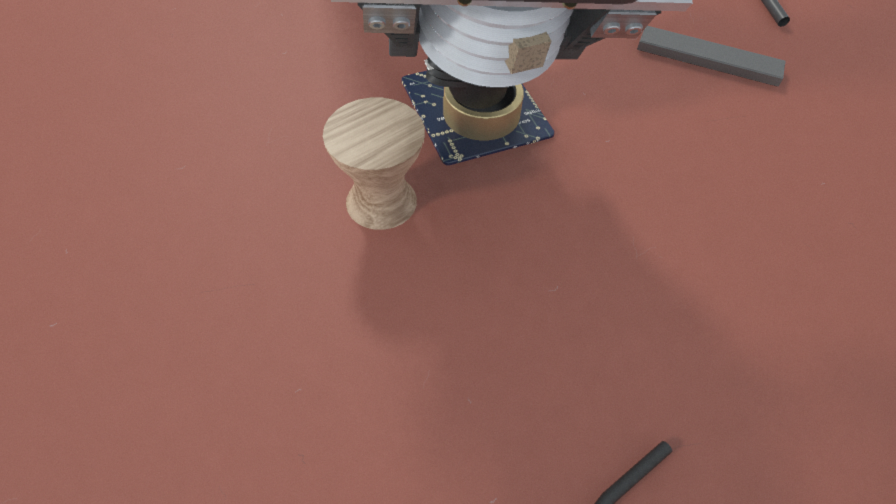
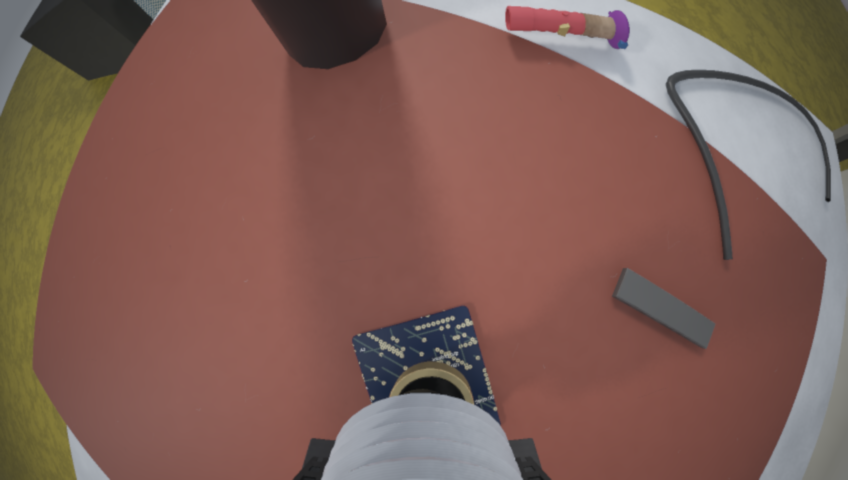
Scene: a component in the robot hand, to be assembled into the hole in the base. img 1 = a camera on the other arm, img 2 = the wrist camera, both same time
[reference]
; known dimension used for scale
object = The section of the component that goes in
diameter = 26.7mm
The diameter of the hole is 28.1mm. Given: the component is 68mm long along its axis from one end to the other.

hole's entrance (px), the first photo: (483, 89)
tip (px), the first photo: (477, 85)
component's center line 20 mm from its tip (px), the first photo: (483, 53)
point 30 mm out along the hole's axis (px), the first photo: (489, 32)
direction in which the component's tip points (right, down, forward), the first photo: [-0.10, 0.42, 0.90]
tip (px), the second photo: (421, 415)
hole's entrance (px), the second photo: (430, 409)
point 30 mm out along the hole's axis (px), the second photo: (427, 439)
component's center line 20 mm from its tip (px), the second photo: (421, 443)
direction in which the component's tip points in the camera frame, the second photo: [0.00, -0.07, 1.00]
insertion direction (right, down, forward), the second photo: [0.06, 0.11, 0.99]
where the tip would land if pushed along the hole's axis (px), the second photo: (422, 412)
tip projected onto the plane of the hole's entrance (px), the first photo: (476, 92)
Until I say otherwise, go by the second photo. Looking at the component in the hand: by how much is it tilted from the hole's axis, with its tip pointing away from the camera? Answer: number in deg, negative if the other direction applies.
-10
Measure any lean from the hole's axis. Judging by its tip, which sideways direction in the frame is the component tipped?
Left
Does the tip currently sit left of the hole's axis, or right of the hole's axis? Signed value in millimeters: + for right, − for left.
-3
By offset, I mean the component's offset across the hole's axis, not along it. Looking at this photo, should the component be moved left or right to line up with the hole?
It should be moved right.
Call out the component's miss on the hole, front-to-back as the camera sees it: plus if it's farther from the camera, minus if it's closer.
+2 mm
